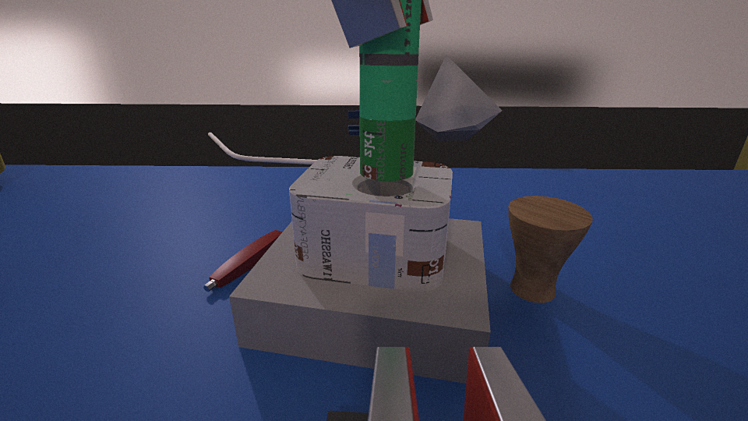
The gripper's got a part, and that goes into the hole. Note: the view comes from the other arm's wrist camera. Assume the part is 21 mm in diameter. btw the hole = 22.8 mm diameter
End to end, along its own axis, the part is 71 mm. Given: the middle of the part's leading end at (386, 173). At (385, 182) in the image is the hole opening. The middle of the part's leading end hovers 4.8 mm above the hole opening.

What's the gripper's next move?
Tilt the part's top 4.1 degrees to the near side, pivoting on its bottom. Move the part 2 mm to the far side. Then push it straight in.
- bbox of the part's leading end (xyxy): [360, 166, 413, 181]
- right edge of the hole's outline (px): (413, 183)
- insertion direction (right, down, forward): [0.00, 0.90, 0.44]
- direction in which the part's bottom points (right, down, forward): [-0.01, 0.93, 0.37]
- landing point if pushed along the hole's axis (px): (386, 184)
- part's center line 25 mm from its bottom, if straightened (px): (387, 109)
